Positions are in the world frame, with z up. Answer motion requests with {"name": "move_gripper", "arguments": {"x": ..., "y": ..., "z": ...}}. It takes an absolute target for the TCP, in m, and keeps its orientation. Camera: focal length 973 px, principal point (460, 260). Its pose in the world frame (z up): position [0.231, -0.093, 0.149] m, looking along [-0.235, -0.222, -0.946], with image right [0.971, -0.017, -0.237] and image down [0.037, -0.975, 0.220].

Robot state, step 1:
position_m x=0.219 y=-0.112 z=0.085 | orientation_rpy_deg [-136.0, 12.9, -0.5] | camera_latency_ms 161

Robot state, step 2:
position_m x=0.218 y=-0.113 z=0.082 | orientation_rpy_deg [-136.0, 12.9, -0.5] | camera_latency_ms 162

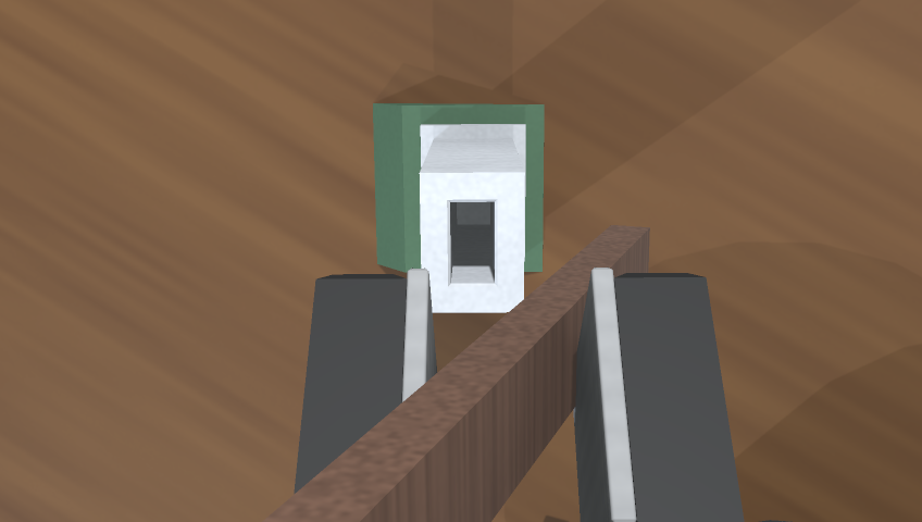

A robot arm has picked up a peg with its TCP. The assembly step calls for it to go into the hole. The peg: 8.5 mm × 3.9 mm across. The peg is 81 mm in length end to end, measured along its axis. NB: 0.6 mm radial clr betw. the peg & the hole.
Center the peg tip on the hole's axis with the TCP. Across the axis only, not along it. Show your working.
Now at x=0.218 y=-0.113 z=0.082
Move by x=-0.016 y=0.000 z=0.004
x: 0.218 - 0.016 = 0.202
y: -0.113 + 0.000 = -0.113
z: 0.082 + 0.004 = 0.086
Final answer: {"name": "move_gripper", "arguments": {"x": 0.202, "y": -0.113, "z": 0.086}}
